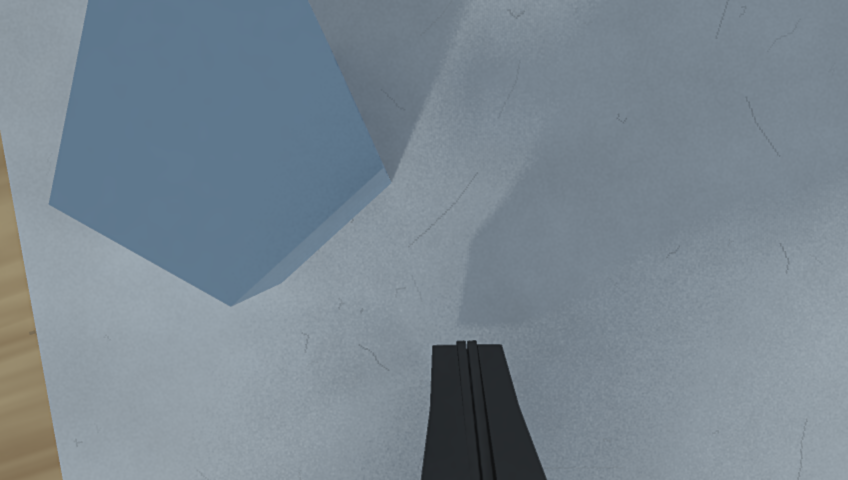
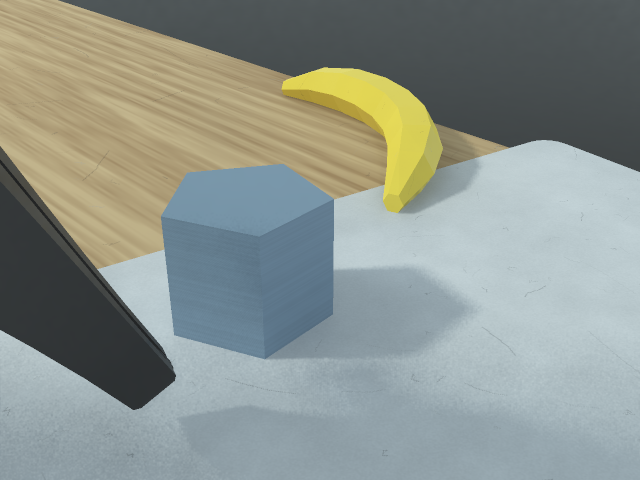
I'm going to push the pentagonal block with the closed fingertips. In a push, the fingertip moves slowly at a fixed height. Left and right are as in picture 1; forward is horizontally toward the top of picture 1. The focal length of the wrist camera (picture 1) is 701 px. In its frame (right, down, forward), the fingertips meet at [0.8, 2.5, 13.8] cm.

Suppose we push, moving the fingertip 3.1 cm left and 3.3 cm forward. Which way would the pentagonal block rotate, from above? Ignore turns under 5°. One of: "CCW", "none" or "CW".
none
